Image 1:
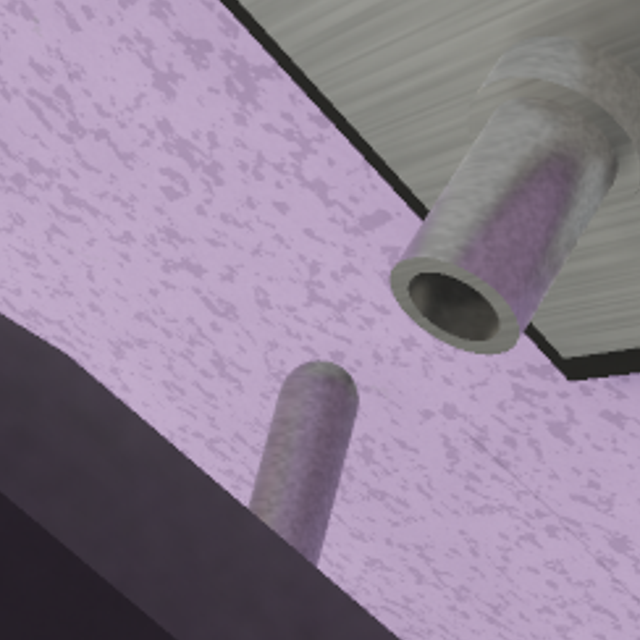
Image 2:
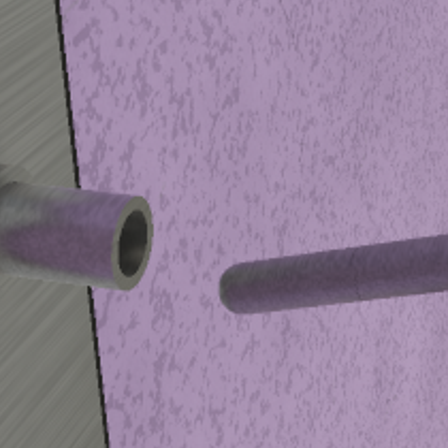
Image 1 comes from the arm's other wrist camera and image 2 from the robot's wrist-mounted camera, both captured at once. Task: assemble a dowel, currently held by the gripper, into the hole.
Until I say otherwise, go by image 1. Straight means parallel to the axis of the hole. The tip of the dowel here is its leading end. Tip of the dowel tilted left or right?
Left
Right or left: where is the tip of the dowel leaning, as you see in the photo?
left
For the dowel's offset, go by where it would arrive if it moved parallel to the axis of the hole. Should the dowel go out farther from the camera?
Yes
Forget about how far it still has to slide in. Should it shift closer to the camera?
No
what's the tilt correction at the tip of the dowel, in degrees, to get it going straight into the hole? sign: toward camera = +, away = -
-4.8°
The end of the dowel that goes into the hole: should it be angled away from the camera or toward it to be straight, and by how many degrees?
Away from the camera, 4.8°
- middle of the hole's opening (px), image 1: [453, 307]
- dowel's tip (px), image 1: [328, 364]
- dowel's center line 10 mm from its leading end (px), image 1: [295, 488]
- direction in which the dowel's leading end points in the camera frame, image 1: [0.26, -0.95, 0.19]
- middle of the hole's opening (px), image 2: [133, 243]
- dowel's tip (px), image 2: [222, 291]
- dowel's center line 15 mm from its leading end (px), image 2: [333, 277]
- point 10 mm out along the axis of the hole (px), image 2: [210, 253]
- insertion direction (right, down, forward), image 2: [-0.95, -0.06, 0.30]
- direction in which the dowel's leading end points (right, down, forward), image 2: [-0.88, 0.21, 0.43]
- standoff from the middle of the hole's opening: 10.5 mm
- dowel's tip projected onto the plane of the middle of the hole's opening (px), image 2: [141, 280]
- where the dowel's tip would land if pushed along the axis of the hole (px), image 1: [396, 259]
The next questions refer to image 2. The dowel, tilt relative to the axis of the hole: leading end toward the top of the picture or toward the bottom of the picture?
down
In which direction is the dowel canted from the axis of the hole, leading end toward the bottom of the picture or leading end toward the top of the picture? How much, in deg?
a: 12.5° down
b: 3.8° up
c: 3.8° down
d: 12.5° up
a
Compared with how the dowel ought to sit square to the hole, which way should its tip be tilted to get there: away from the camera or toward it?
Toward it
